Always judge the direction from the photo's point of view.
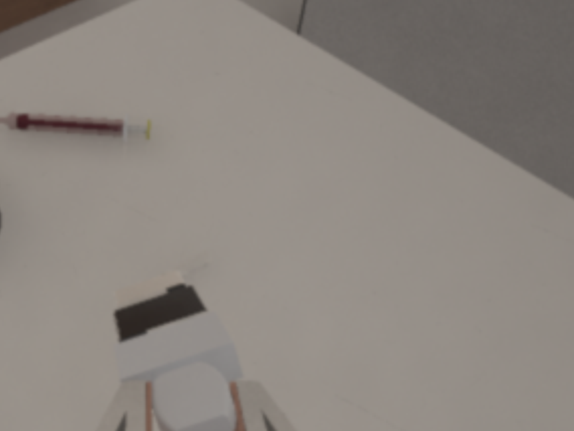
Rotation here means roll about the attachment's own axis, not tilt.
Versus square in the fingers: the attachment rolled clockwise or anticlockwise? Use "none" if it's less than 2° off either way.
Anticlockwise
